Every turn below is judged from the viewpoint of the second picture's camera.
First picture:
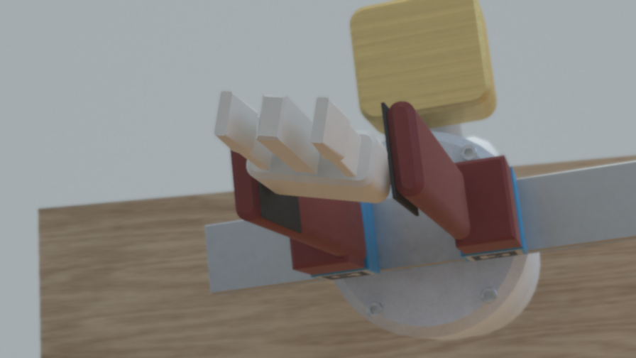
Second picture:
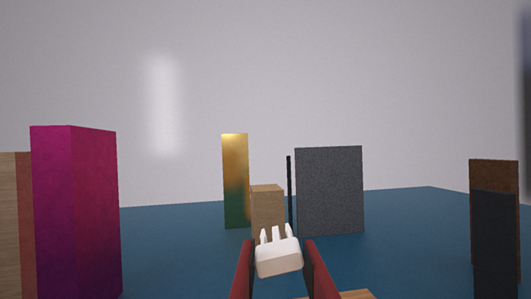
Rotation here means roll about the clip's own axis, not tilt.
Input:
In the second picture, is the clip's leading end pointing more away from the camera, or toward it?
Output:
away

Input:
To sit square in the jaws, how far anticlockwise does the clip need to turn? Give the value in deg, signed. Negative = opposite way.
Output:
-14
